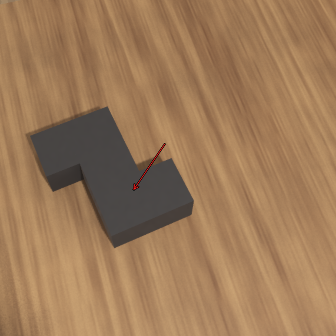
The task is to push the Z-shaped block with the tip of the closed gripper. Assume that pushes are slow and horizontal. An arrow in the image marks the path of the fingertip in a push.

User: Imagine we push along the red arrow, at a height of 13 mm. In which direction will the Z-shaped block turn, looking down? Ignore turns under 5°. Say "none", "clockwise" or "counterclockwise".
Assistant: clockwise
